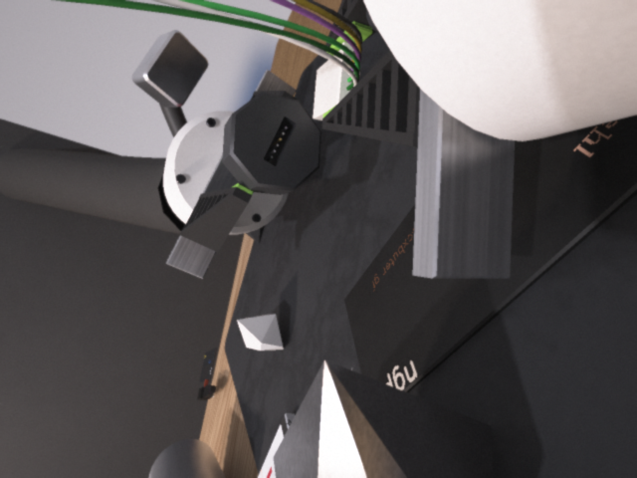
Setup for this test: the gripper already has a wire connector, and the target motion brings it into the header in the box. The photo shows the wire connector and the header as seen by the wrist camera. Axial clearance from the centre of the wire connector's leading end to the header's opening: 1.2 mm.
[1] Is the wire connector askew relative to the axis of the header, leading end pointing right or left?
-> right
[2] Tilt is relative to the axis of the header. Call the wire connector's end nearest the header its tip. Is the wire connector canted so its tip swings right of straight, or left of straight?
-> Right
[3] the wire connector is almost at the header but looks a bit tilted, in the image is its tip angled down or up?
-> its tip is angled up.
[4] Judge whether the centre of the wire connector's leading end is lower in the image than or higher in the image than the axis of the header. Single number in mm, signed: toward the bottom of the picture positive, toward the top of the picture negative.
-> -18.6
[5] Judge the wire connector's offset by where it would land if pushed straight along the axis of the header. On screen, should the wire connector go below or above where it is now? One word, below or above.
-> below
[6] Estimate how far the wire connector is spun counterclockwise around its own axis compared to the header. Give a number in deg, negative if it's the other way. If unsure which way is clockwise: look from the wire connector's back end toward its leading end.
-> 23
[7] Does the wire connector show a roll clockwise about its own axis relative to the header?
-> no
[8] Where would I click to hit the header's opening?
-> (280, 141)
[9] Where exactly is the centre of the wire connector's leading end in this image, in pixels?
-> (320, 95)
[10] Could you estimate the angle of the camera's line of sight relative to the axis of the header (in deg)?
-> 23 degrees
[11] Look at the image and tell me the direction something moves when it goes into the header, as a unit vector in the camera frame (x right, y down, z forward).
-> [-0.42, 0.00, 0.91]
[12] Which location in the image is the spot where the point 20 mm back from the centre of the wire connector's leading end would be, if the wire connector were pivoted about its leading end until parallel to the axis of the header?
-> (346, 73)
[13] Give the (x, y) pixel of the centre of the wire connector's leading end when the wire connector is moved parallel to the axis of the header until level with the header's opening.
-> (319, 96)
